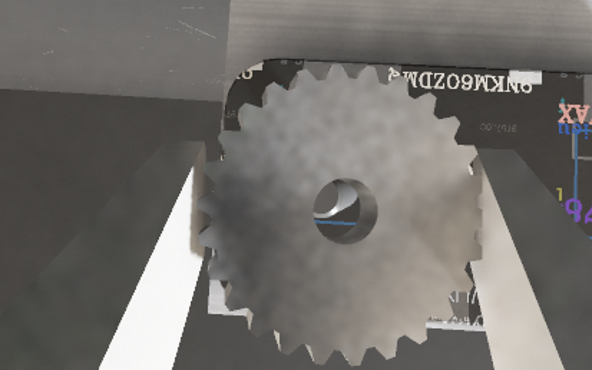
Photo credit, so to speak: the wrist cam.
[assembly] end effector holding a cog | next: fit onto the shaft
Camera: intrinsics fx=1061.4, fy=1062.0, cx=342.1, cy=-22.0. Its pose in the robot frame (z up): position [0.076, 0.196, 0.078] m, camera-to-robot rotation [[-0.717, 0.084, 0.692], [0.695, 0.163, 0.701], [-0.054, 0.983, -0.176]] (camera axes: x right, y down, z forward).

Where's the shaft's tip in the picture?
[321, 196]
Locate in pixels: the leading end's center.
[331, 207]
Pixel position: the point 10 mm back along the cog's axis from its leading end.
[340, 209]
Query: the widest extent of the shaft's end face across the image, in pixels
36
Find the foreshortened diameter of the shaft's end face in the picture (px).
35
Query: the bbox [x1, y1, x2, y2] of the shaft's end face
[303, 178, 338, 213]
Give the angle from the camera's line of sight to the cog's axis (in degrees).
6
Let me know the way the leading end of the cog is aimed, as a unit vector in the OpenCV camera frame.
[-0.11, 0.19, 0.98]
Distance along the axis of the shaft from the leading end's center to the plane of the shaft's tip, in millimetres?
Hard to tell from nearly end-on: roughly 7 to 23 mm. A side view would help.
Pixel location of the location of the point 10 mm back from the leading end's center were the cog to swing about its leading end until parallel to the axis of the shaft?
[325, 210]
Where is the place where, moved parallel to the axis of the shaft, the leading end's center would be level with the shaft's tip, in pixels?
[340, 204]
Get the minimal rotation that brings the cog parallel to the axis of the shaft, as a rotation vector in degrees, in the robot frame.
[-1, 1, 10]
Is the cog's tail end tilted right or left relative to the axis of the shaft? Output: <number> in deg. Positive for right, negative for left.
10
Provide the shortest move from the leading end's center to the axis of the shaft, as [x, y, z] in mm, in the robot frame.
[2.1, -1.8, -1.0]
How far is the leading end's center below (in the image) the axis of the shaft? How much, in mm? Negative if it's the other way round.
1.1
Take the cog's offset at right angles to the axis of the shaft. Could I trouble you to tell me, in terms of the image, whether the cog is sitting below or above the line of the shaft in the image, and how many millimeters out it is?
Below, 1.1 mm
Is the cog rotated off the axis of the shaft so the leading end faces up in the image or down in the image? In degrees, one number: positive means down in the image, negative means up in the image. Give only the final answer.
0
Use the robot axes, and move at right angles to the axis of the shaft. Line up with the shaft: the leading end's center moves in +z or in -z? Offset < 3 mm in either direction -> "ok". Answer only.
ok
